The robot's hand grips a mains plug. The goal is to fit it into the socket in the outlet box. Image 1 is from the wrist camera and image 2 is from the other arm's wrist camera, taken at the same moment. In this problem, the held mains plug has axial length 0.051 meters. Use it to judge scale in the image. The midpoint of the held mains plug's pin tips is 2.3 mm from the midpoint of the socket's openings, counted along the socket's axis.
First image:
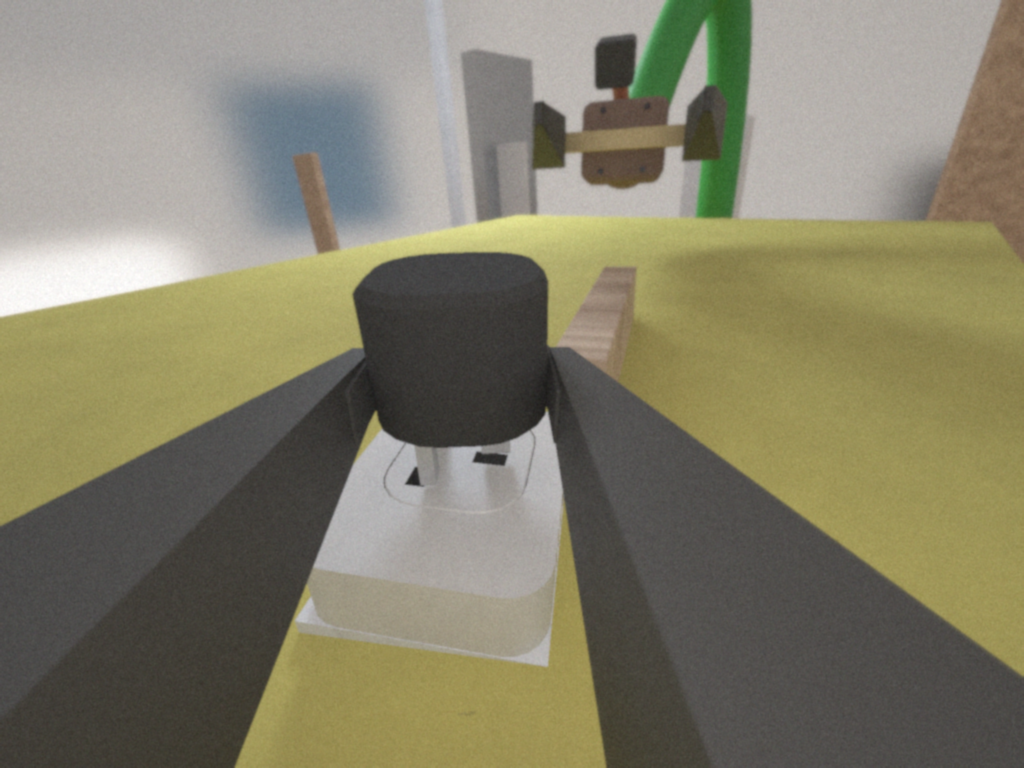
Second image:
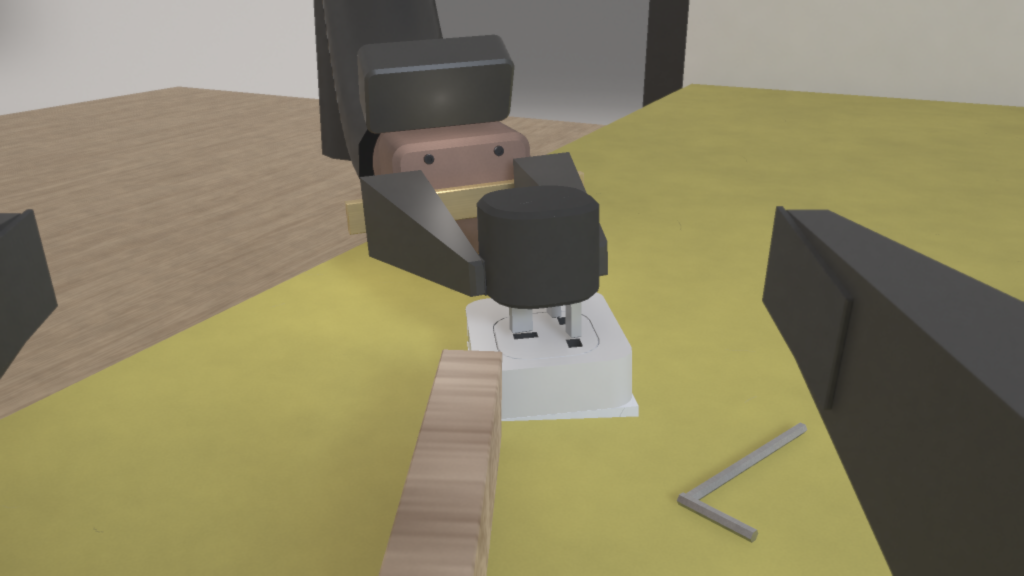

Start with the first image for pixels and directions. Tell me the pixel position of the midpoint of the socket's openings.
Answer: (464, 455)

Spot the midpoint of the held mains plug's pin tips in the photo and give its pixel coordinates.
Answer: (469, 451)

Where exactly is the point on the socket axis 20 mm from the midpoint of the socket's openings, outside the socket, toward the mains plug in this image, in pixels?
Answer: (461, 394)

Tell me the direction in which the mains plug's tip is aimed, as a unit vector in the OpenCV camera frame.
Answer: [0.03, 0.88, 0.48]

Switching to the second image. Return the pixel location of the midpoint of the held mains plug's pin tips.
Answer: (540, 328)

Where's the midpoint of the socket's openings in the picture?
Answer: (544, 333)

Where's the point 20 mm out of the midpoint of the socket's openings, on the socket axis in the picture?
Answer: (542, 284)

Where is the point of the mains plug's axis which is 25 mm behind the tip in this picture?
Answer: (538, 266)

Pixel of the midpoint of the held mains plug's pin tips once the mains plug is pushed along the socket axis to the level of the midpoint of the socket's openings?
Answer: (540, 333)

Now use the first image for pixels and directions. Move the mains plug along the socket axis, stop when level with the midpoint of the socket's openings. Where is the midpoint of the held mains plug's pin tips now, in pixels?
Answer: (470, 457)

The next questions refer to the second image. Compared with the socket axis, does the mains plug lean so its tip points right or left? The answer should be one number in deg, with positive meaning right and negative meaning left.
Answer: -1

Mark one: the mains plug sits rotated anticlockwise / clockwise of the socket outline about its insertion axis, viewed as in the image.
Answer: anticlockwise

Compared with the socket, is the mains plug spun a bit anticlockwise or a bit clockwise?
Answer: anticlockwise

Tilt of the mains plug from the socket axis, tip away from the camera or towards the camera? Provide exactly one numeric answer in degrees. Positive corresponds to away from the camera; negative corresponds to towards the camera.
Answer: -1

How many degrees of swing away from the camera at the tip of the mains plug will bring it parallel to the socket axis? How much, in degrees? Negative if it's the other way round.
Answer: 1
